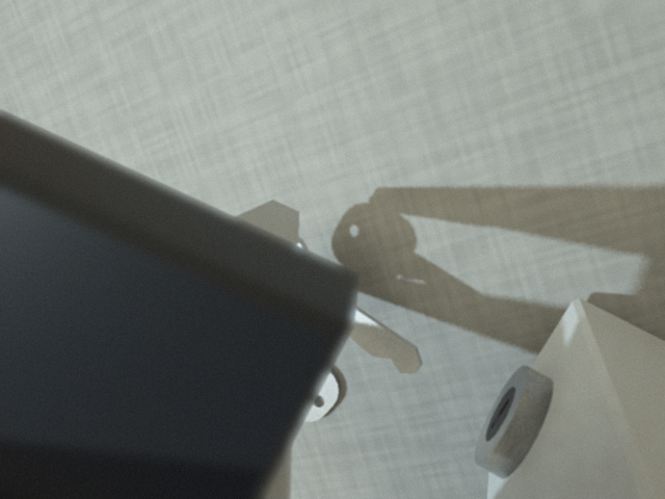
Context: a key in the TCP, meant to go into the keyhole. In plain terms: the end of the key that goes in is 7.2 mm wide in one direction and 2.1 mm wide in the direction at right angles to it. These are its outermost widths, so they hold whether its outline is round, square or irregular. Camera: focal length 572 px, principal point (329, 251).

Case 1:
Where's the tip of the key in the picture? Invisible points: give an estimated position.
(419, 368)
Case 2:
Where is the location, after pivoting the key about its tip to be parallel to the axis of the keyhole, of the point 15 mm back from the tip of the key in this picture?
(360, 335)
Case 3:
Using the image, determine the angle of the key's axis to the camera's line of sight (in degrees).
87°
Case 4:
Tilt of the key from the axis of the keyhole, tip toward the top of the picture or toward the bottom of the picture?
down
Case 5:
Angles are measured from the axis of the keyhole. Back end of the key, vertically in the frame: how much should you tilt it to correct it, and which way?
5°, down
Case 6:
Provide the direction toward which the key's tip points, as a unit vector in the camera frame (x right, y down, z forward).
[0.82, 0.54, -0.18]
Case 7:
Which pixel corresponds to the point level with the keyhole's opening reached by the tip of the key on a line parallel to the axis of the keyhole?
(500, 413)
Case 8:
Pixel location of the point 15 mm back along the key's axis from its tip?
(363, 330)
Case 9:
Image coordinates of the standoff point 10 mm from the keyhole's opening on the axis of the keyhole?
(458, 390)
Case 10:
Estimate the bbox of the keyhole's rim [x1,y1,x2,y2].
[491, 397, 509, 430]
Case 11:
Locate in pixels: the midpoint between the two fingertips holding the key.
(264, 256)
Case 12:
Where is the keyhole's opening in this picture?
(500, 413)
